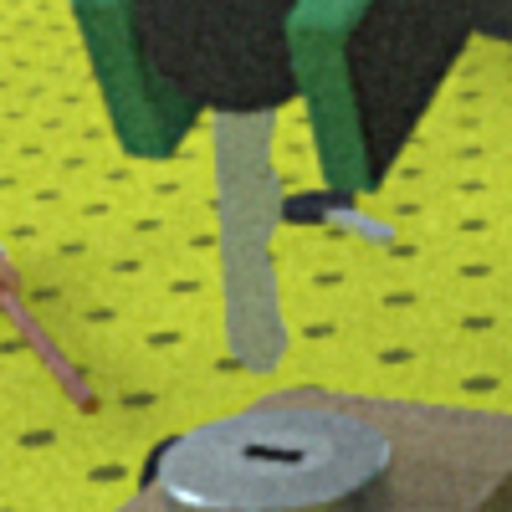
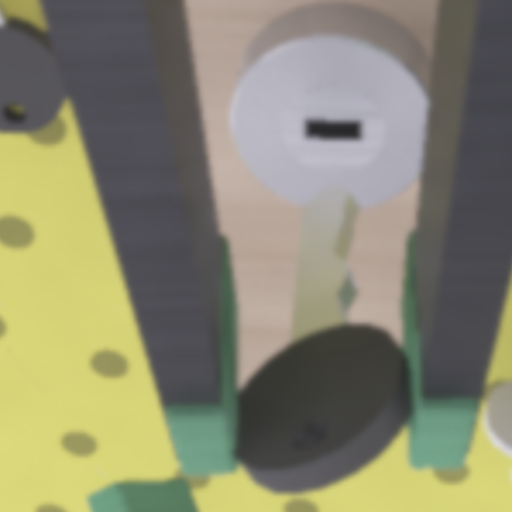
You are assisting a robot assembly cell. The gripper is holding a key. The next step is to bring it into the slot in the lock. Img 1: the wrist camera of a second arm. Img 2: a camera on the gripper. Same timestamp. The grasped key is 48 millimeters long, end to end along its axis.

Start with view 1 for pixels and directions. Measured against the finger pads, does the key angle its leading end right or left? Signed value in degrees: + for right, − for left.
3

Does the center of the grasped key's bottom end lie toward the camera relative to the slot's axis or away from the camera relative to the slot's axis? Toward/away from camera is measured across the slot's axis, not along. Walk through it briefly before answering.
View 1: leading end at [262, 369], slot at [273, 454]
View 2: leading end at [334, 194], slot at [333, 129]
Let g be the gap along the axis, d the offset away from view 1's camera, and s the offset to the right in view 1
s ≈ -0.3 mm
In view 1 it looks 9.2 mm out along the axis: 0.91 g + 0.42 d = 9.2
In view 2 it looks 7.7 mm out along the axis: 0.55 g - 0.66 d - 0.5 s = 7.7
Solving: g = 11.1 mm, d = -2.2 mm
Answer: toward

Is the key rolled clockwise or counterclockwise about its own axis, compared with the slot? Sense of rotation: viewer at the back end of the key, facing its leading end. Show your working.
Across its leading end, its midline runs from [252, 370] to [272, 369]
Matched to the slot, that would run from [253, 368] to [271, 371]
So it's rolled about 27° counterclockwise
Answer: counterclockwise

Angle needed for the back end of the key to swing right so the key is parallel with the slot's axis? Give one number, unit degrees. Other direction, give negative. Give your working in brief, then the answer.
Leading end at [262, 369]
30 mm back along its center line: [246, 90]
If it were straight, that would be at [235, 91]
The difference has a component of 10.9 px right
At about 9.98 px/mm, that's 10.9 / 9.98 = 1.1 mm
Its back end leans asin(1.1 / 30) = 2° that way, so its leading end points left
Answer: -2

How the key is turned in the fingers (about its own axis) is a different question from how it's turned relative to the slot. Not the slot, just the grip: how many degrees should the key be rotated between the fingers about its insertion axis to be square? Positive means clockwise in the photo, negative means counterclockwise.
27°
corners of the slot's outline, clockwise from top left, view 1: [238, 456], [251, 445], [308, 453], [295, 464]
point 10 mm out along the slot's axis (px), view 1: [265, 371]
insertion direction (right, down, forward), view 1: [0.09, 0.89, 0.44]
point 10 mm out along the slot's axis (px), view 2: [327, 175]
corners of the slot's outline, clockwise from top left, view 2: [303, 118], [362, 120], [362, 141], [304, 139]
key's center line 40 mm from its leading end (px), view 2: [319, 418]
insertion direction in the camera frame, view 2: [0.05, -0.70, 0.71]
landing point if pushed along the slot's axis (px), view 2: [339, 143]
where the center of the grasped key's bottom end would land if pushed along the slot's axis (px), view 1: [271, 462]
